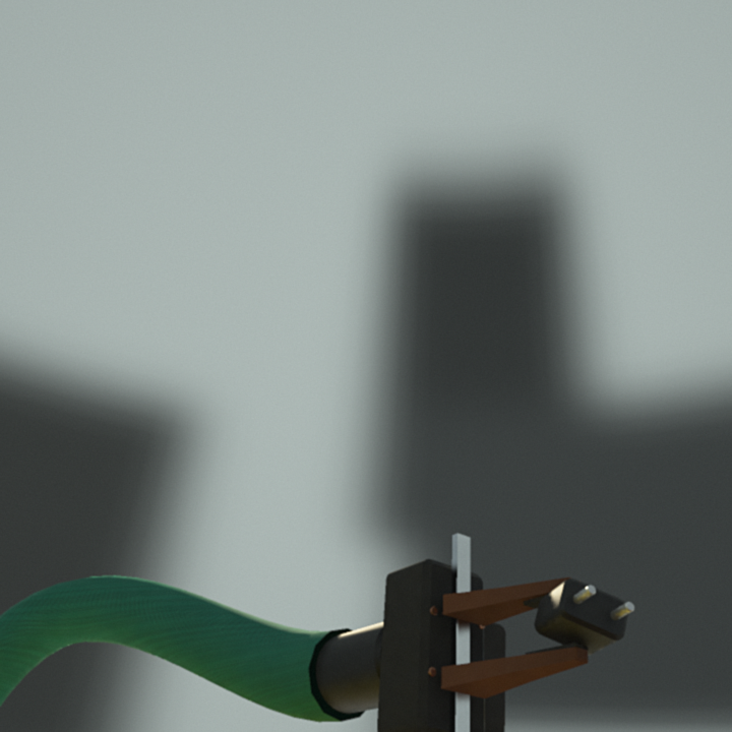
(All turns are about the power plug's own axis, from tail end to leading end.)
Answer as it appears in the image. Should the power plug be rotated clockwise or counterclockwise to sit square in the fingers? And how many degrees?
17° counterclockwise
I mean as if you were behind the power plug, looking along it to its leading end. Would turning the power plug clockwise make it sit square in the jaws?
Yes
